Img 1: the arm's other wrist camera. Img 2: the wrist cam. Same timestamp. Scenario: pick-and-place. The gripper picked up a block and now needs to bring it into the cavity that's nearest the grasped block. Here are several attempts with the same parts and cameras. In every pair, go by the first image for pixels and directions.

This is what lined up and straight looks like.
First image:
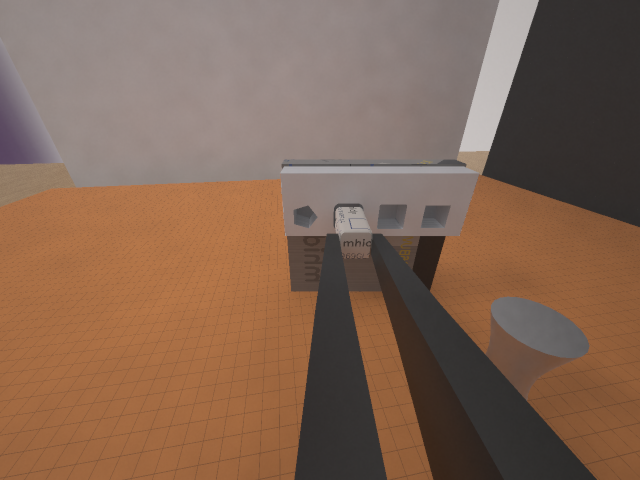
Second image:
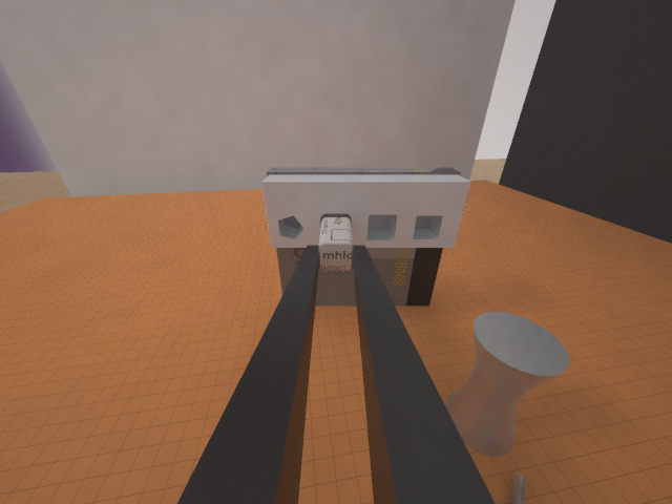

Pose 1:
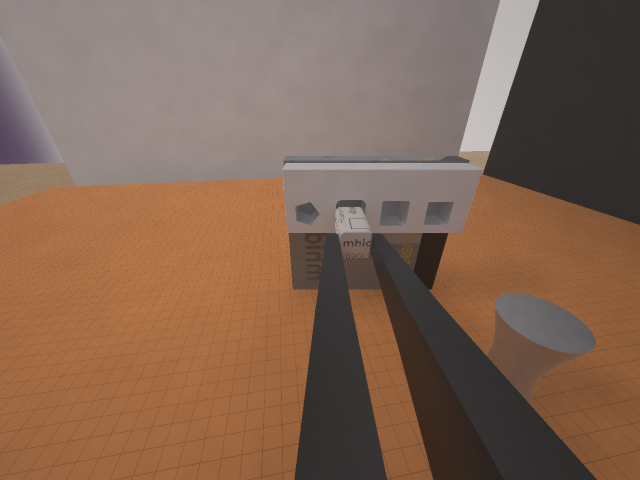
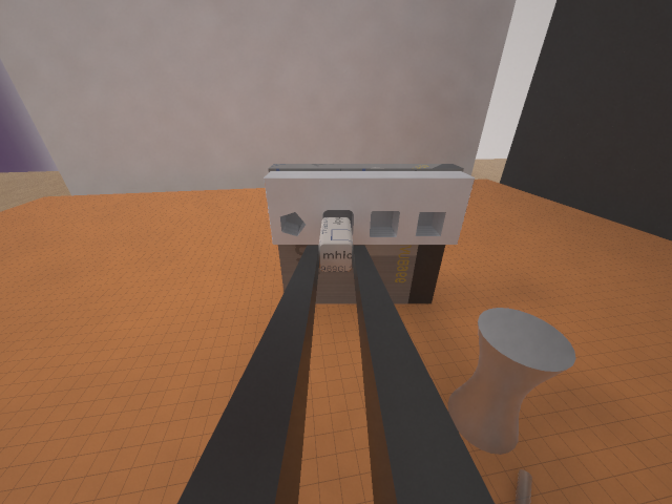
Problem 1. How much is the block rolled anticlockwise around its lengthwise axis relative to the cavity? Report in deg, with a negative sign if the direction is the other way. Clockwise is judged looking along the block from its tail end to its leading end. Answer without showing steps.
0.0
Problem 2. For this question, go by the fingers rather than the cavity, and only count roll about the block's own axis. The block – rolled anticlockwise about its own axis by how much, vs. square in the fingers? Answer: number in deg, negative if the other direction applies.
0.0
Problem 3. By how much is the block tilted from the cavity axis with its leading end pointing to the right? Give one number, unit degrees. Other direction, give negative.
0.0
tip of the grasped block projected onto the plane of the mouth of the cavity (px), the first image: [348, 217]

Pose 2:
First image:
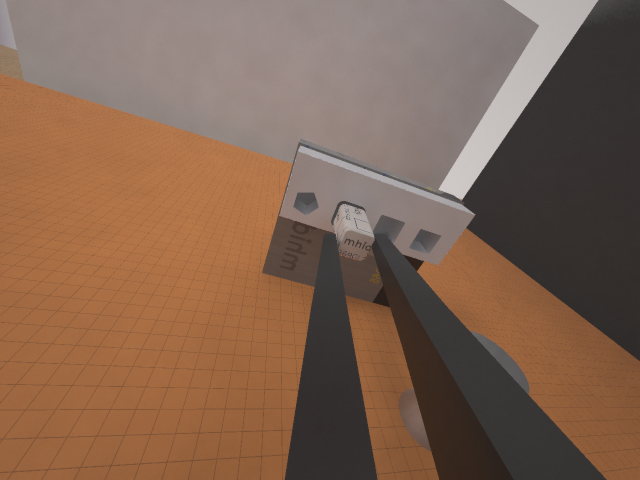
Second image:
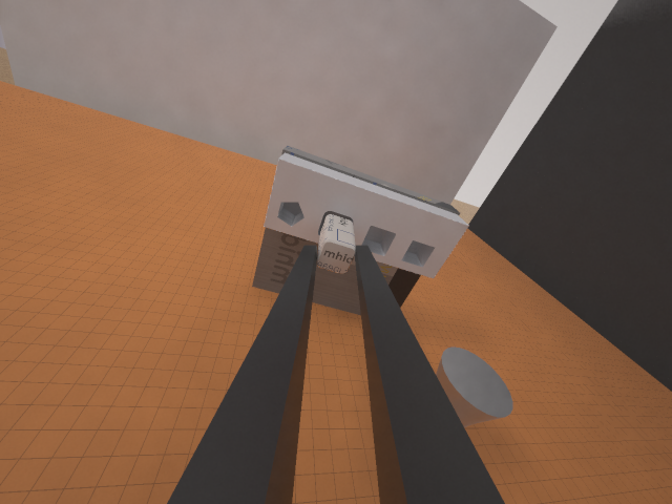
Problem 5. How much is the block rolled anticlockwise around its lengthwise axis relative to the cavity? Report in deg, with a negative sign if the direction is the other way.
0.0
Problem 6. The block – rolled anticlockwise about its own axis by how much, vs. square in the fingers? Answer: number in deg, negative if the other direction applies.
-19.2
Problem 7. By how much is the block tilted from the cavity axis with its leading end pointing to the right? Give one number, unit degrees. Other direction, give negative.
0.0
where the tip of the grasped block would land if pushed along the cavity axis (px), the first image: [348, 217]

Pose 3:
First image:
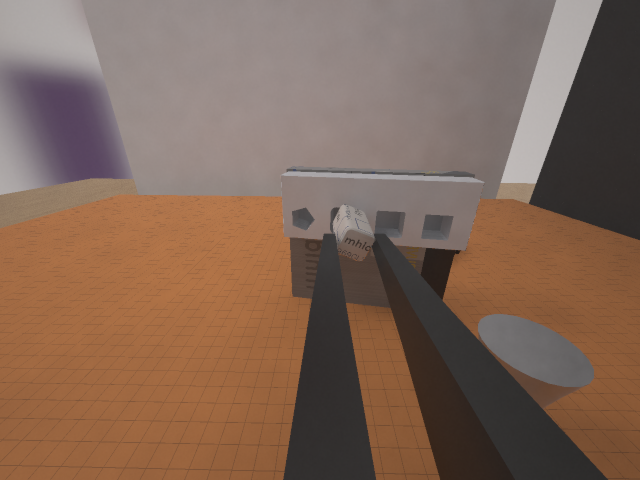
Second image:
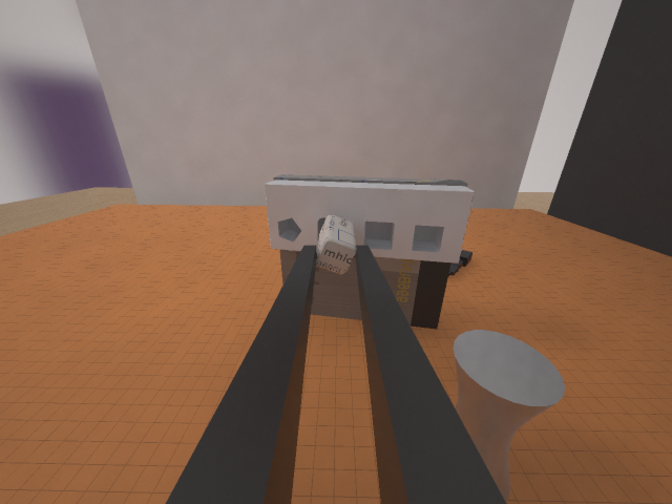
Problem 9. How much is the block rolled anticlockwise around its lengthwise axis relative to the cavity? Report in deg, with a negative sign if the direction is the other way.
-22.9
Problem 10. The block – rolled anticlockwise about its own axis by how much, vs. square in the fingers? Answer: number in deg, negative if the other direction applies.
-22.9
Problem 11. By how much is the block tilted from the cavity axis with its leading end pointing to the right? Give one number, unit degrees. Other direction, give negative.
-10.6
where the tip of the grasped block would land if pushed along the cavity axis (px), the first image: [348, 218]
